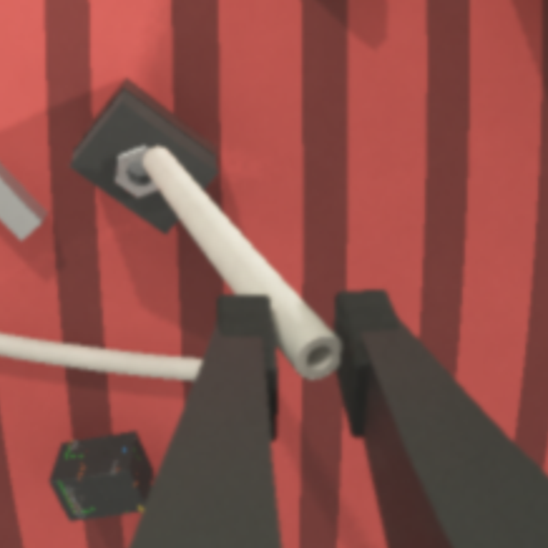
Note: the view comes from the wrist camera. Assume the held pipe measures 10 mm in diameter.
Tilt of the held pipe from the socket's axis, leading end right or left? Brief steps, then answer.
Leading end at (157, 161)
50 mm back along its center line: (195, 210)
If it were straight, that would be at (156, 213)
The difference has a component of 38.8 px right
At about 3.54 px/mm, that's 38.8 / 3.54 = 11.0 mm
Its back end leans asin(11.0 / 50) = 13° that way, so its leading end points left
=> left
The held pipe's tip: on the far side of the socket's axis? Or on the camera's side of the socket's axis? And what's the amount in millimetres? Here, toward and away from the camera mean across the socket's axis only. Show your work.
Leading end at (157, 161), socket at (140, 172)
Gap along the axis ≈ 11.4 mm
Pushed straight in, it lands at (157, 151)
Its miss has a component of 21.8 px towards the camera
Scale that way ≈ 2.61 px/mm
Offset = 21.8 / 2.61 = 8.4 mm
=> 8.4 mm to the camera's side
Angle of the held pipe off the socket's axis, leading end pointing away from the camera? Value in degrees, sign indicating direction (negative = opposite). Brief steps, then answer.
Leading end at (157, 161)
50 mm back along its center line: (195, 210)
If it were straight, that would be at (156, 213)
The difference has a component of 3.9 px towards the camera
At about 3.22 px/mm, that's 3.9 / 3.22 = 1.2 mm
Its back end leans asin(1.2 / 50) = 1° that way, so its leading end points away from the camera
=> 1
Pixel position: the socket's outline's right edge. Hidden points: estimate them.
(155, 173)
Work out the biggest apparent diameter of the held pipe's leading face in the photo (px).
29
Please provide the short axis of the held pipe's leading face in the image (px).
27
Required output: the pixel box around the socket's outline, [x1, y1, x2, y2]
[126, 158, 155, 186]
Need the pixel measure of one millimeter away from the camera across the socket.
2.6
